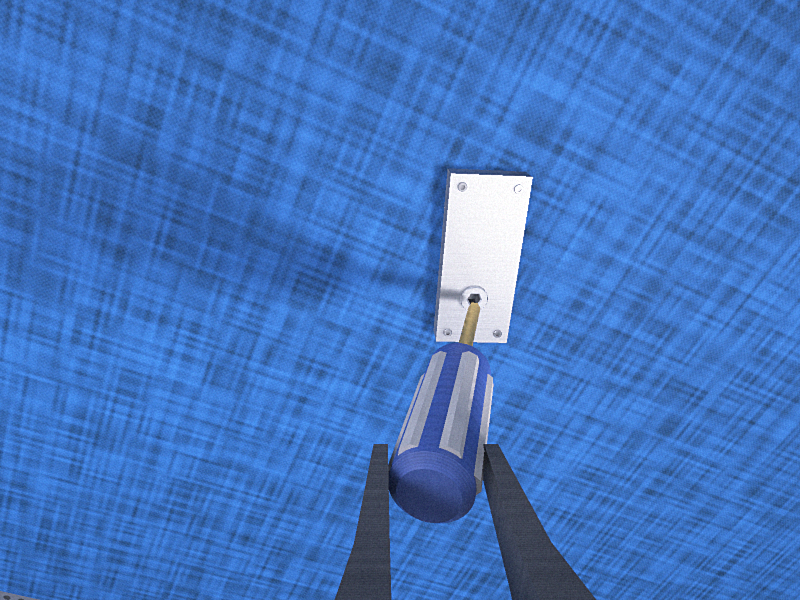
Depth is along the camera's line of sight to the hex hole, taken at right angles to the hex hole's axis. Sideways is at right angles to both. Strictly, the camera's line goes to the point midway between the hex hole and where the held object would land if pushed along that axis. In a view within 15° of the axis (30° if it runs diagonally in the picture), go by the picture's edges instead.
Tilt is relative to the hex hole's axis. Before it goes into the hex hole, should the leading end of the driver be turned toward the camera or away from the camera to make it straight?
toward
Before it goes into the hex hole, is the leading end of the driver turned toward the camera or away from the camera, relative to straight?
away
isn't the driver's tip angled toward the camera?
no
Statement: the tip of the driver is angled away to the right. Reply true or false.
true
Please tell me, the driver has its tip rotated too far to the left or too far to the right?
Too far to the right.
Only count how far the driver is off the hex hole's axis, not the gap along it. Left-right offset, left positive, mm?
1.3 mm
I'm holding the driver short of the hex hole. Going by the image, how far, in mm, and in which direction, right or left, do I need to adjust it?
1.3 mm, right
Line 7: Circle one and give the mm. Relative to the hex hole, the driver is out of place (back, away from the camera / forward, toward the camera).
Forward, toward the camera, 1.3 mm
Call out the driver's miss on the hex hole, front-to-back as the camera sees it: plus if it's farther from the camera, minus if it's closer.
-1.3 mm
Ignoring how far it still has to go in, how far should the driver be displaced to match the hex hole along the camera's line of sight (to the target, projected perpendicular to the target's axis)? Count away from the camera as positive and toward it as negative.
+1.3 mm
